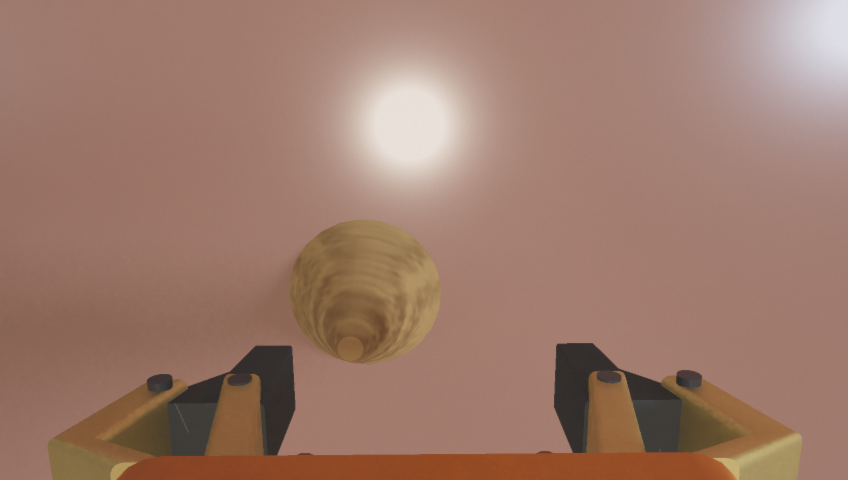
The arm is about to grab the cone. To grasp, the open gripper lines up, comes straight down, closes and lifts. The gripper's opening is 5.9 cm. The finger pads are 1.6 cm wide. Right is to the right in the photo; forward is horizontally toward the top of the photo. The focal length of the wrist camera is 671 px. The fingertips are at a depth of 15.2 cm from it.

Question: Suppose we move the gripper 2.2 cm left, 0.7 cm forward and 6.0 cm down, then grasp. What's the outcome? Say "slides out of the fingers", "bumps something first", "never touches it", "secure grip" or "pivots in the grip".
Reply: slides out of the fingers
